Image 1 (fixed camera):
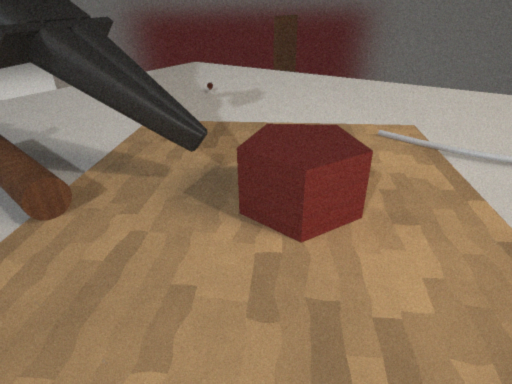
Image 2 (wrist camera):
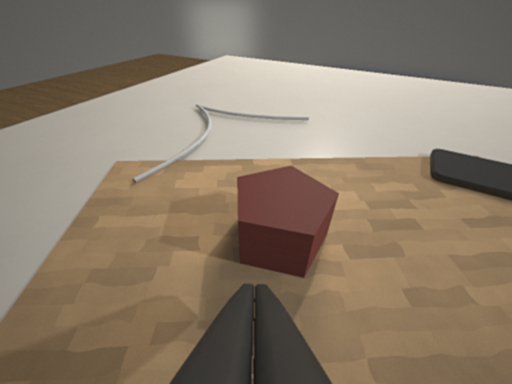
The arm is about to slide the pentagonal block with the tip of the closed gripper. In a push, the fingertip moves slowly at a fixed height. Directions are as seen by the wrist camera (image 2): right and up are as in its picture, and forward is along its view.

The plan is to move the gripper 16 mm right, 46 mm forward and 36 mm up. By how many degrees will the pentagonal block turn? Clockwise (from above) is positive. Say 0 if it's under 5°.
0

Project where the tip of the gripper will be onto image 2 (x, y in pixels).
(277, 217)

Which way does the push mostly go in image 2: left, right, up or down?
up

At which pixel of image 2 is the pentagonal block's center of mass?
(281, 217)

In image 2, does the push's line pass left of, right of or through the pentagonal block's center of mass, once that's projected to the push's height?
Through it

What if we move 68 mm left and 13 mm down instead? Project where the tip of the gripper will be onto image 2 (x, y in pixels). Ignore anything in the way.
(122, 323)

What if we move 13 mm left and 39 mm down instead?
(229, 374)

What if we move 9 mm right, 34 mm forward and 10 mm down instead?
(268, 291)

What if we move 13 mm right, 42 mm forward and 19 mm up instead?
(273, 243)
